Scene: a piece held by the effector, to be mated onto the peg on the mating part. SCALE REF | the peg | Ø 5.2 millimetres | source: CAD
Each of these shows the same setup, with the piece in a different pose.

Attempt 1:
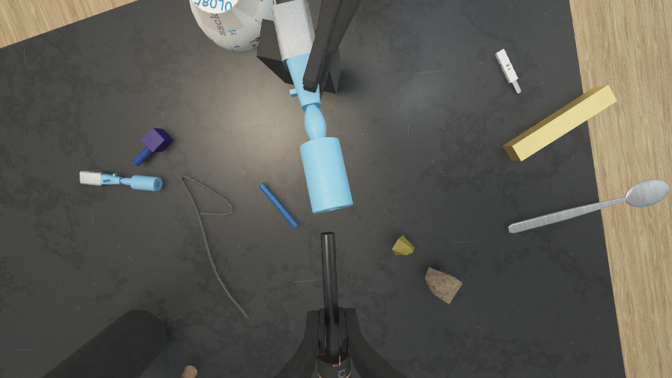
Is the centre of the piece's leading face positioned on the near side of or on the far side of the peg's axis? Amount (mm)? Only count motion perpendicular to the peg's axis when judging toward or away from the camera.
0.2 mm to the near side
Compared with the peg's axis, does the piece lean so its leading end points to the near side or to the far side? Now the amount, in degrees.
10 degrees to the near side
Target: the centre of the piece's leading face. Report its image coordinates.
[333, 209]
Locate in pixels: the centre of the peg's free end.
[327, 233]

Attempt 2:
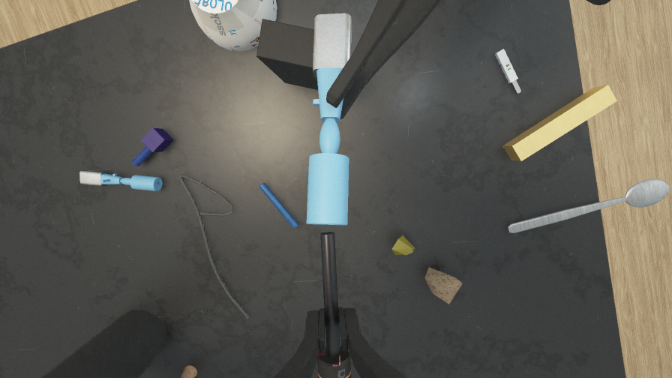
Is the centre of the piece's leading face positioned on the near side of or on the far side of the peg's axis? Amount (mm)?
0.0 mm
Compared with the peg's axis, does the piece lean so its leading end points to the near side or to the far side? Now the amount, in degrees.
10 degrees to the near side
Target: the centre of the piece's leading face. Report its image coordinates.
[327, 224]
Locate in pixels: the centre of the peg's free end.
[327, 233]
